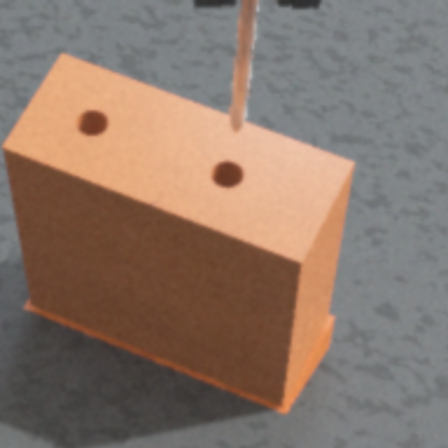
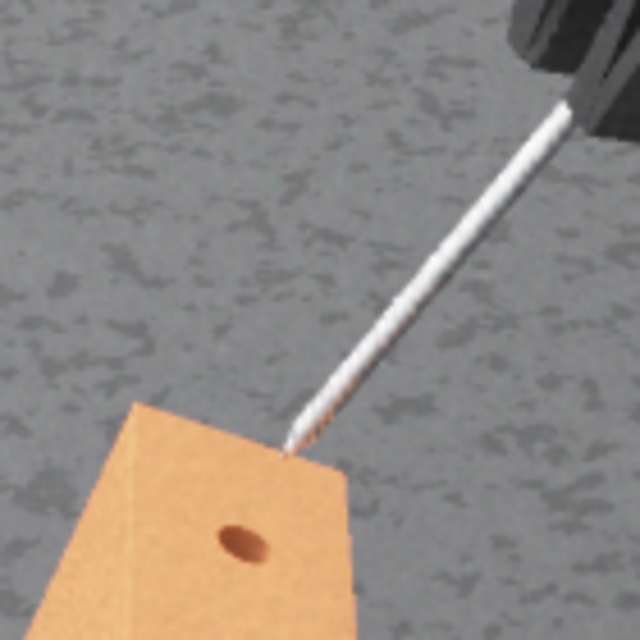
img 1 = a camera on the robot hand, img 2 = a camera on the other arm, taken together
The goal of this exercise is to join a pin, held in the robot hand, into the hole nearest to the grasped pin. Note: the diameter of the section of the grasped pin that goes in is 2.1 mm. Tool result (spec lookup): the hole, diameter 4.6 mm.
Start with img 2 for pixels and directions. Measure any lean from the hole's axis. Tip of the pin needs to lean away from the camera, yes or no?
Yes
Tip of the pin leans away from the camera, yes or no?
No
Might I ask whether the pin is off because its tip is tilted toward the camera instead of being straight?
Yes
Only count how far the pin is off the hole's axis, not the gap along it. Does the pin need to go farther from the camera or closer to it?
Closer to the camera, by 0.8 mm.
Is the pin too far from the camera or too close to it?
Too far from the camera, by 0.8 mm.
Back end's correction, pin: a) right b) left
b
